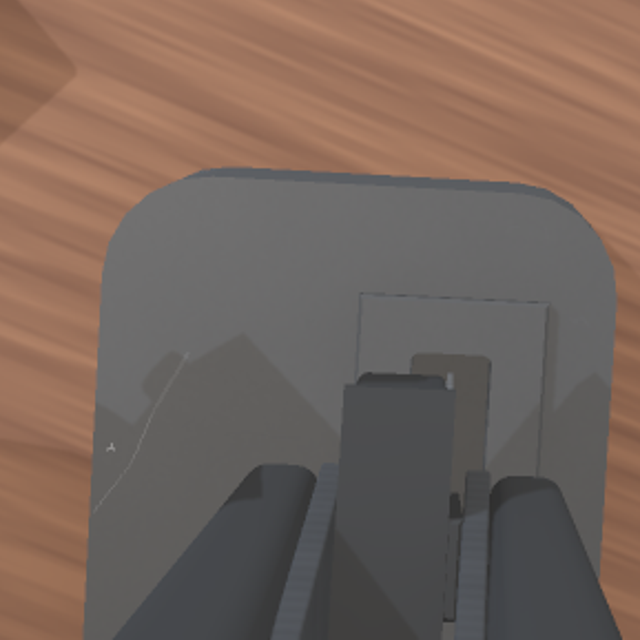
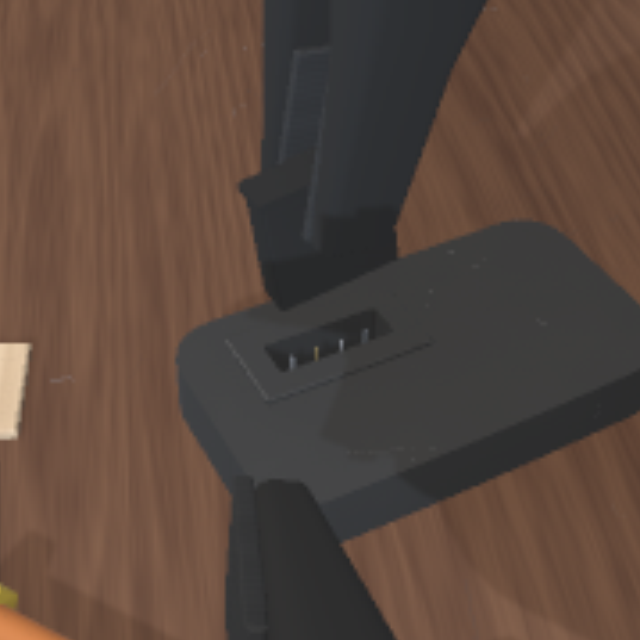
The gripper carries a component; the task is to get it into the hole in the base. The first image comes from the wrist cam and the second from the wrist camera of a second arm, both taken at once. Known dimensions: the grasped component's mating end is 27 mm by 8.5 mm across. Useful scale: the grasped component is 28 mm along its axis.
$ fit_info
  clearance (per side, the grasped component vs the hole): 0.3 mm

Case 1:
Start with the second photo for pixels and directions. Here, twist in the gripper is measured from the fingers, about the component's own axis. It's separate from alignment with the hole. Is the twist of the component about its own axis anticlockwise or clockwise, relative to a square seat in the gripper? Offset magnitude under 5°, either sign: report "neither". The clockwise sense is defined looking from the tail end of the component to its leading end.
neither
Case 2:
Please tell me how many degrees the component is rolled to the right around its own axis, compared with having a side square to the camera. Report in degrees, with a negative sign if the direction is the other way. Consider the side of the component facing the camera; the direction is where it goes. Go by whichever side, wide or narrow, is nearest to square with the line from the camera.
22.6
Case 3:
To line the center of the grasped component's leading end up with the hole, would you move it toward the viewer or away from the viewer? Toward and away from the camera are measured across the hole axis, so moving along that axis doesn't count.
Away
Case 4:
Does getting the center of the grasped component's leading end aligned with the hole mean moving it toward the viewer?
No
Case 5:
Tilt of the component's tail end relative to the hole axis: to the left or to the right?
Left
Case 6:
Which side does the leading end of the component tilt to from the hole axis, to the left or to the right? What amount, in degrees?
Right, 7.4°
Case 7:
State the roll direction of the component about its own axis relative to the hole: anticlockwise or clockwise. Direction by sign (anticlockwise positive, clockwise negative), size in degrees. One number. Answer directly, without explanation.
0.0
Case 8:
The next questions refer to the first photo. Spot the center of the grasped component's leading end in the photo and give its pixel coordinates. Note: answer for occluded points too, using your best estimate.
(394, 514)
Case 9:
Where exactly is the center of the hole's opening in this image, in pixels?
(444, 476)
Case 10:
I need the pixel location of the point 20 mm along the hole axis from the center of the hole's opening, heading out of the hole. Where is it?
(441, 530)
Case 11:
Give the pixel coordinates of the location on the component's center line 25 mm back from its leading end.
(389, 562)
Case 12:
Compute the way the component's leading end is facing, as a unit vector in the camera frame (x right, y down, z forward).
[-0.10, 0.10, 0.99]
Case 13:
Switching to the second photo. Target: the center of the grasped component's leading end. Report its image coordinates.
(332, 274)
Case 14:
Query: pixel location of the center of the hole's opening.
(329, 339)
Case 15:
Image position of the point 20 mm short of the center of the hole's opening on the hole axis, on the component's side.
(330, 267)
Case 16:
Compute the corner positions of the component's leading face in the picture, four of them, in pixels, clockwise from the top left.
(263, 289), (379, 236), (400, 259), (282, 313)
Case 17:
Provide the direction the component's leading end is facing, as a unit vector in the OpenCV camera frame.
[0.16, 0.78, 0.61]
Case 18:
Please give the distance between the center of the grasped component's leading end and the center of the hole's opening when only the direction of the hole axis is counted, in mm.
22.5 mm
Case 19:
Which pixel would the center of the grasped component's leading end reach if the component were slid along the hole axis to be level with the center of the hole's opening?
(330, 355)
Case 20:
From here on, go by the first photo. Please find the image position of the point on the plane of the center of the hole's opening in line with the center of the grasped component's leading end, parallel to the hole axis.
(403, 454)
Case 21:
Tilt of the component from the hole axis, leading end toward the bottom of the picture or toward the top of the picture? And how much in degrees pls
Down, 7.7°
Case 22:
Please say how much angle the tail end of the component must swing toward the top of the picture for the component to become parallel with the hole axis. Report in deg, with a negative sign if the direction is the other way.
-7.7
